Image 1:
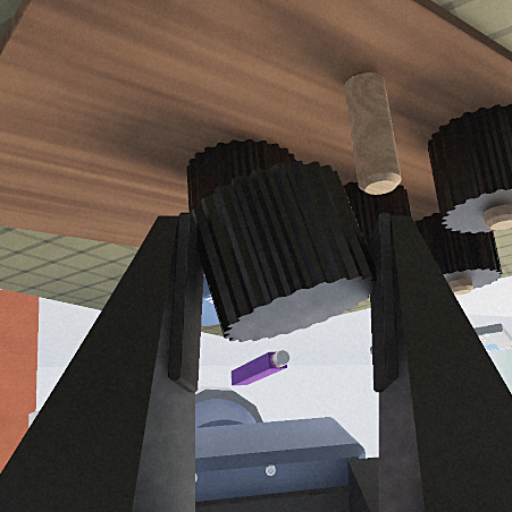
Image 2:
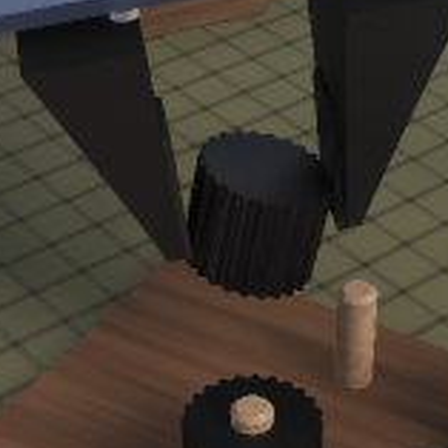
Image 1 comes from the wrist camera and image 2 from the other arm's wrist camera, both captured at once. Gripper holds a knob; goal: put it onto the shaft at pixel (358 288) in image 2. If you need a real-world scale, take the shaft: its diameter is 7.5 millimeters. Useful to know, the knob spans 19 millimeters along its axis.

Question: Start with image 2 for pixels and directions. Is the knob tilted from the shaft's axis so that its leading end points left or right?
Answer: Left

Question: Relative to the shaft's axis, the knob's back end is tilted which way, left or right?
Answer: Right

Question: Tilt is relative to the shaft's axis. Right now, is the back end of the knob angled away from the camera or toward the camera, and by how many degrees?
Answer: Away from the camera, 2 degrees

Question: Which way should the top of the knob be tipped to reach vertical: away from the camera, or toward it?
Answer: toward

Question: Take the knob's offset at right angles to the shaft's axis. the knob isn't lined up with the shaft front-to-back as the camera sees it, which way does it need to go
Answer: forward, toward the camera

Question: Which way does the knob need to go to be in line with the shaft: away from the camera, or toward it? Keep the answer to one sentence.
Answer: It needs to go toward the camera.
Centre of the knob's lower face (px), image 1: (265, 203)
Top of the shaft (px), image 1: (380, 187)
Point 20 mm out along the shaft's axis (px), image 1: (398, 298)
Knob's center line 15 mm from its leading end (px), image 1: (295, 288)
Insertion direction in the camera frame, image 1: [-0.10, -0.94, 0.32]
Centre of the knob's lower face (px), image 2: (247, 259)
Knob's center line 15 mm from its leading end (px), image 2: (263, 187)
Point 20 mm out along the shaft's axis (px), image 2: (363, 193)
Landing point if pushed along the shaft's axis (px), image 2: (247, 277)
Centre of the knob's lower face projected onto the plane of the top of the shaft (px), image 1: (263, 181)

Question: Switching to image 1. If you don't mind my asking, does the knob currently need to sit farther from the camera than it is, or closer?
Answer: farther

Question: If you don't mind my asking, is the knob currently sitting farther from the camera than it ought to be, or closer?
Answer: closer
